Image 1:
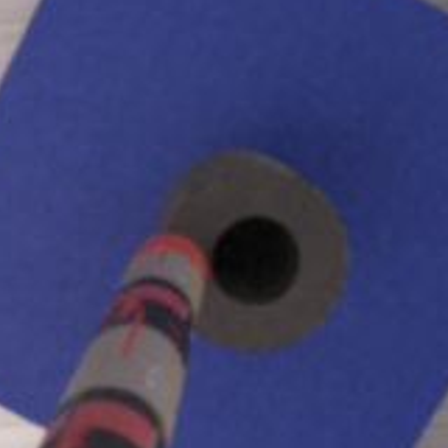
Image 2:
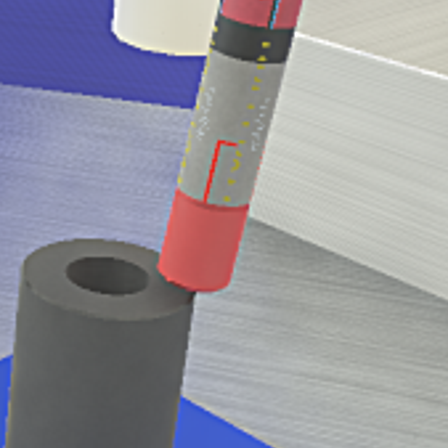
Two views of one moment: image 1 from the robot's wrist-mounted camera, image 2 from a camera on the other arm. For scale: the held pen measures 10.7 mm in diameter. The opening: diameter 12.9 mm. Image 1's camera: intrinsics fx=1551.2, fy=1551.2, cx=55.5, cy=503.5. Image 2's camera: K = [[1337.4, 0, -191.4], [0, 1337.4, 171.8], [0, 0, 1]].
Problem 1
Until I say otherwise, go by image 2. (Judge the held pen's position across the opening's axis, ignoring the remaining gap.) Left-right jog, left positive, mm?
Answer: 12.5 mm
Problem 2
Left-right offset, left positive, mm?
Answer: -12.5 mm
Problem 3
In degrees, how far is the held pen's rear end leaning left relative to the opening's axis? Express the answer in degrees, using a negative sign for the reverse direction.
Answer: -5
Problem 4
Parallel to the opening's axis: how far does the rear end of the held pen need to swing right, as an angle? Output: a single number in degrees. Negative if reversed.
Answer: -5
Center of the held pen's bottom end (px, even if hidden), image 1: [168, 270]
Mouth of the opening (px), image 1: [255, 261]
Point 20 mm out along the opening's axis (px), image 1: [266, 279]
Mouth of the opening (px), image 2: [107, 275]
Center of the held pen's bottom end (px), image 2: [192, 279]
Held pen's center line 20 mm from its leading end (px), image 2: [222, 157]
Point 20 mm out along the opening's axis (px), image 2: [121, 156]
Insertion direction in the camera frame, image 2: [-0.02, 0.92, 0.39]
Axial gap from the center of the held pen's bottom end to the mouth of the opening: 1.9 mm
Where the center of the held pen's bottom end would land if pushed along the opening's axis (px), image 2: [190, 290]
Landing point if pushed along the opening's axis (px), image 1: [168, 268]
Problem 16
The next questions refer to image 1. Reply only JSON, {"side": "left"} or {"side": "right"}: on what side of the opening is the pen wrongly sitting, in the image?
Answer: {"side": "left"}
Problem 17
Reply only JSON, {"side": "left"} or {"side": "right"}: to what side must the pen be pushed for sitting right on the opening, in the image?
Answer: {"side": "right"}
